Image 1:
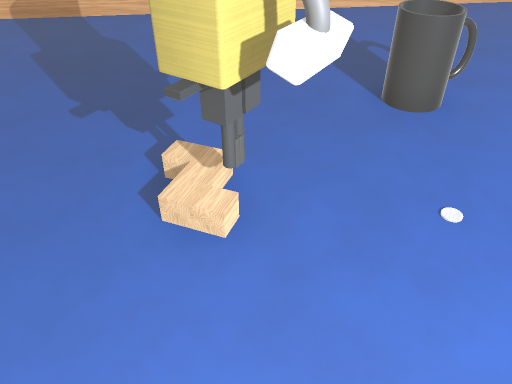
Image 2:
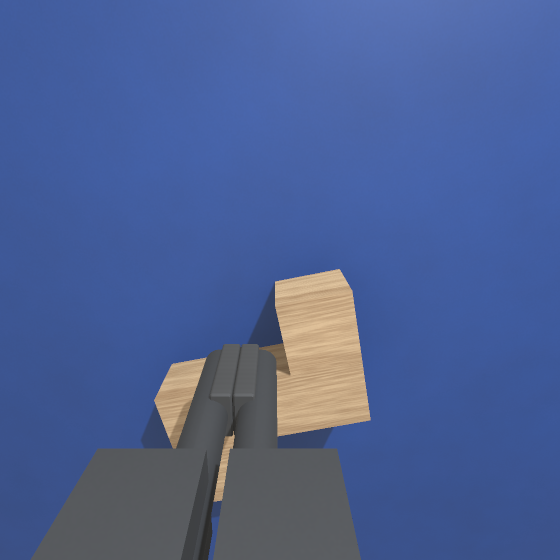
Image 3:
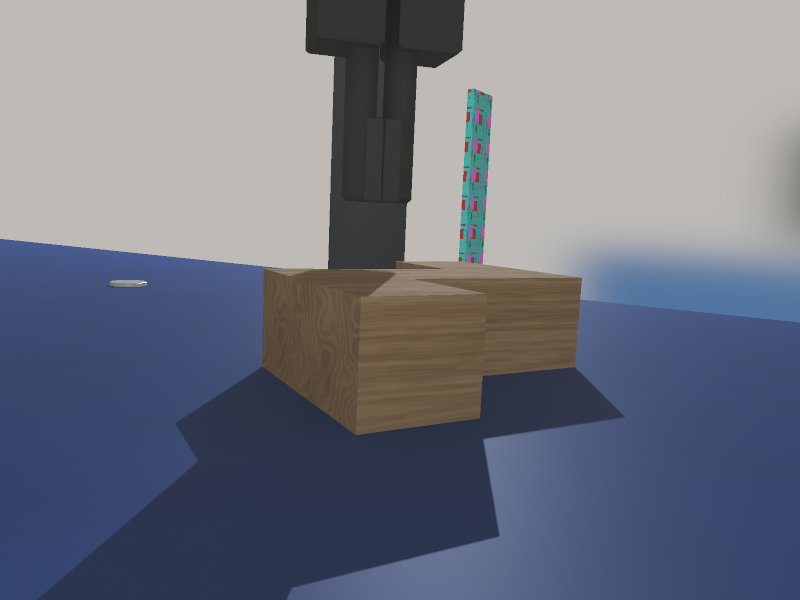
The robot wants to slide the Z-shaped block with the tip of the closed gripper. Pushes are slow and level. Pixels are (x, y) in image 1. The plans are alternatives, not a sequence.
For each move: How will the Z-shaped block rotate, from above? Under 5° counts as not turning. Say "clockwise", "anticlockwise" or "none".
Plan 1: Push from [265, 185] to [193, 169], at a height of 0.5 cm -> anticlockwise
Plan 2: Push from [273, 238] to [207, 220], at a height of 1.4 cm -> clockwise
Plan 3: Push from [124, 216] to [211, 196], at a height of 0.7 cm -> anticlockwise
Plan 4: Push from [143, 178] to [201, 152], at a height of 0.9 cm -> clockwise
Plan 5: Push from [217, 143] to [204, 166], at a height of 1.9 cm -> none
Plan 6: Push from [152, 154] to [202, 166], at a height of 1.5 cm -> clockwise
